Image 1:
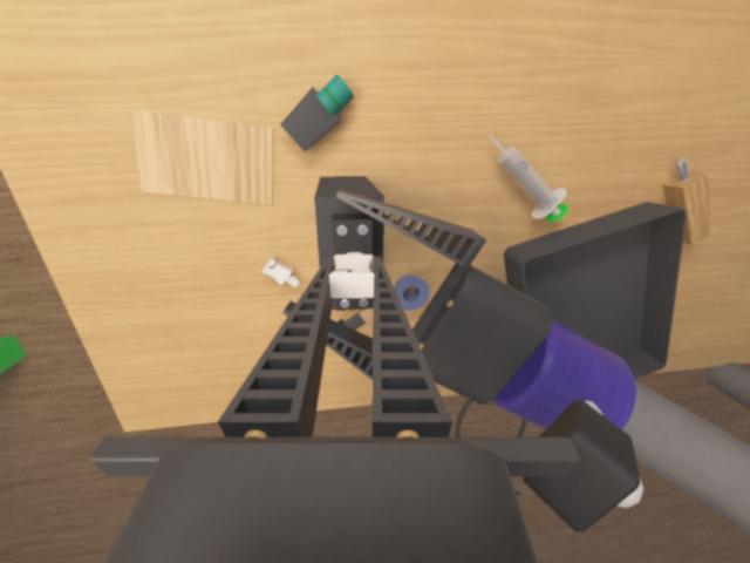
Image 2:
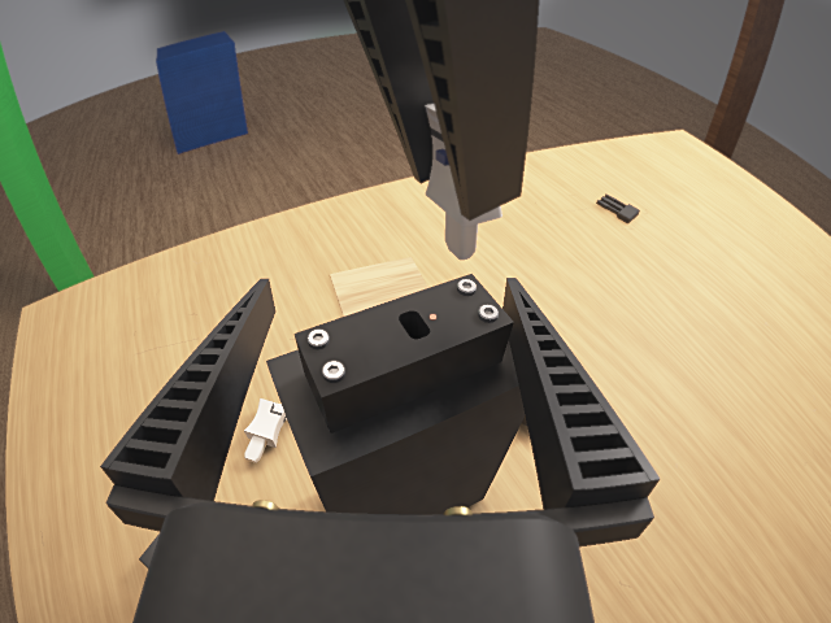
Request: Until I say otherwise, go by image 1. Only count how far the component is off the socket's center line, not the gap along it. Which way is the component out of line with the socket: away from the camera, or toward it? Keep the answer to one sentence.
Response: It is out of line toward the camera.

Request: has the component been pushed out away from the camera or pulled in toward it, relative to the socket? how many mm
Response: pulled in toward the camera, 12.2 mm

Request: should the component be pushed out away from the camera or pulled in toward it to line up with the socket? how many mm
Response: pushed out away from the camera, 12.2 mm

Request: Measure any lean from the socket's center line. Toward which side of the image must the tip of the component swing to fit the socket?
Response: Left

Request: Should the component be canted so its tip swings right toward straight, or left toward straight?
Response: Left
